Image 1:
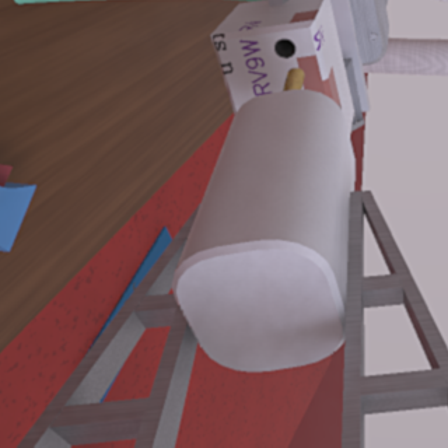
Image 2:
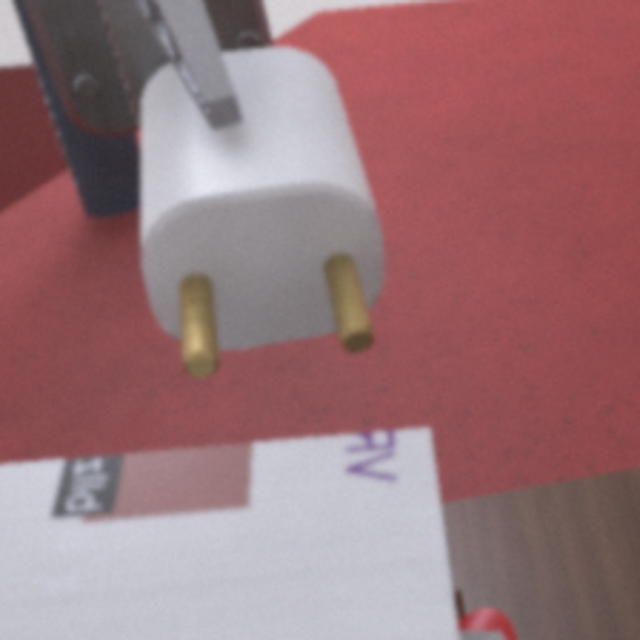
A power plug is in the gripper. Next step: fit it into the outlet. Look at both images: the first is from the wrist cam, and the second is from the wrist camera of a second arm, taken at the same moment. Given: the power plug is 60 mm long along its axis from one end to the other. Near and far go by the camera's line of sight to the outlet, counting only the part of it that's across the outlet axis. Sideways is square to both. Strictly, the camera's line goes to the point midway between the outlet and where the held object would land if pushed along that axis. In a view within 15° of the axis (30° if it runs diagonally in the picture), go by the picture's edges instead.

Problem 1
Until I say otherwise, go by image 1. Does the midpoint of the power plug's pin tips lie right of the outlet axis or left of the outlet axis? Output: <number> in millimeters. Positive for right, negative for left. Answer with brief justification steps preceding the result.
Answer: Tip at [304, 103], outlet at [292, 77]
Gap along the axis ≈ 17.5 mm
Pushed straight in, it lands at [314, 75]
Its miss has a component of 19.4 px right
Scale that way ≈ 3.42 px/mm
Offset = 19.4 / 3.42 = 5.7 mm
=> 5.7
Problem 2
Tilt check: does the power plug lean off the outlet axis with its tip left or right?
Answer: Left
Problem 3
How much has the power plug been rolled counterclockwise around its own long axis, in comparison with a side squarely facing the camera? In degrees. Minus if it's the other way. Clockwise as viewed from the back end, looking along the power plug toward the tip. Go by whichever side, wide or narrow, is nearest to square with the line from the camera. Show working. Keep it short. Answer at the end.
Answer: Across its tip, its midline runs from [296, 105] to [312, 102]
Square to the camera, that would run from [296, 102] to [312, 105]
So it's rolled about 22° counterclockwise
=> 22
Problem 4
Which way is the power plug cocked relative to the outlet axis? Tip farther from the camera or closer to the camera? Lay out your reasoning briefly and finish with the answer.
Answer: Tip at [304, 103]
50 mm back along its center line: [273, 263]
If it were straight, that would be at [256, 241]
The difference has a component of 17.6 px farther from the camera
At about 4.41 px/mm, that's 17.6 / 4.41 = 4.0 mm
Its back end leans asin(4.0 / 50) = 5° that way, so its tip points closer to the camera
=> Closer
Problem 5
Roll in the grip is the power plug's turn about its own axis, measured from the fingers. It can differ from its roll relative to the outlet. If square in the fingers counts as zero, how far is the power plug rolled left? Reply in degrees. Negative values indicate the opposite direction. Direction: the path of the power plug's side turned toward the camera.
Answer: 6
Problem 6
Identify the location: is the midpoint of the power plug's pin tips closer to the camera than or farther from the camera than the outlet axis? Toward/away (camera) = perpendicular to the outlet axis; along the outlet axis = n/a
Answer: Closer
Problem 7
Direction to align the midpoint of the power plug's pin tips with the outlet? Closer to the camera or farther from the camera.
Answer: Farther
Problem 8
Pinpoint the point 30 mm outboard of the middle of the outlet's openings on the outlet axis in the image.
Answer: [269, 131]
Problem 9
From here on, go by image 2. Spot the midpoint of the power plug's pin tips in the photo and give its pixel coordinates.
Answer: [280, 354]
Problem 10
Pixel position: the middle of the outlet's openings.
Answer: [286, 496]
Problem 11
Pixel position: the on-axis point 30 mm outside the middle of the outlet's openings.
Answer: [289, 333]
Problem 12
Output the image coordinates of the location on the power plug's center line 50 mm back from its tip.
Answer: [248, 151]
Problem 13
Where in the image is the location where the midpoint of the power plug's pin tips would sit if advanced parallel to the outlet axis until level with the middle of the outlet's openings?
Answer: [278, 454]
